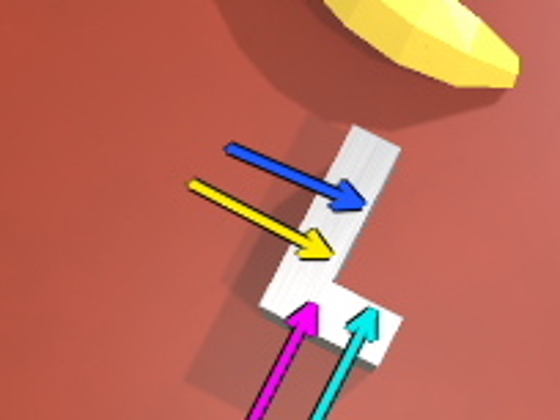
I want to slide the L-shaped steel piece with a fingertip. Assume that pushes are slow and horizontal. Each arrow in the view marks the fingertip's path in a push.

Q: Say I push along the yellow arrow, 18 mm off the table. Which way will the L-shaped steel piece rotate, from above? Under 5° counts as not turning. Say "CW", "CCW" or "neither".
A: neither
